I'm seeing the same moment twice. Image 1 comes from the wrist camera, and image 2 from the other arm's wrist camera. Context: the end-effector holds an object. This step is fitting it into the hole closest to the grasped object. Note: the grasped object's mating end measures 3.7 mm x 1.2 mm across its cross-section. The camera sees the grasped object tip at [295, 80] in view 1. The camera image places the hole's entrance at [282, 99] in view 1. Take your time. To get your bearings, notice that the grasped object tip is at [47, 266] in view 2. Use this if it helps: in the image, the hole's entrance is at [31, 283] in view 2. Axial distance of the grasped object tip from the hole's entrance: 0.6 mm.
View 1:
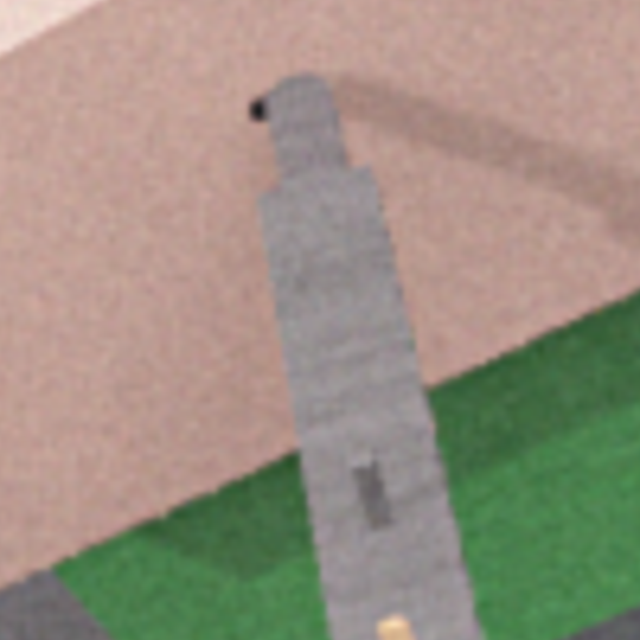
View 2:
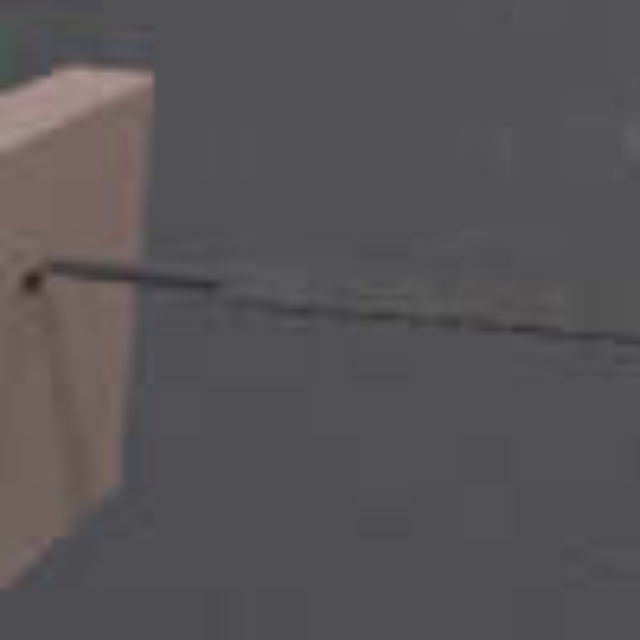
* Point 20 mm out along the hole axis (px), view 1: [292, 330]
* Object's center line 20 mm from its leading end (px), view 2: [354, 292]
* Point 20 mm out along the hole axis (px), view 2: [333, 320]
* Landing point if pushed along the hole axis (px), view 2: [38, 265]
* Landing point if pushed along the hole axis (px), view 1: [295, 73]
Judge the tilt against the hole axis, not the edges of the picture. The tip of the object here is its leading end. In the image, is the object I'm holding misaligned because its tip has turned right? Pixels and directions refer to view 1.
No
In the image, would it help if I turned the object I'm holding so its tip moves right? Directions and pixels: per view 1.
Yes
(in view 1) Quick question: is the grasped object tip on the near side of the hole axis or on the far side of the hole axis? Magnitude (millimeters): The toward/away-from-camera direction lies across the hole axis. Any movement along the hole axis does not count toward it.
1.5 mm to the near side
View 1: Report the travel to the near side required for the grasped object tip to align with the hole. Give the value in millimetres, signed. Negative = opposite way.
-1.5
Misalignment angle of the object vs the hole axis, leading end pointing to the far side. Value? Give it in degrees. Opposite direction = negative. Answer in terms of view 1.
3
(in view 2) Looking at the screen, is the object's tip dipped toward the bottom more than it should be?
Yes
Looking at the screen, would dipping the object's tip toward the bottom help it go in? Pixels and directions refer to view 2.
No
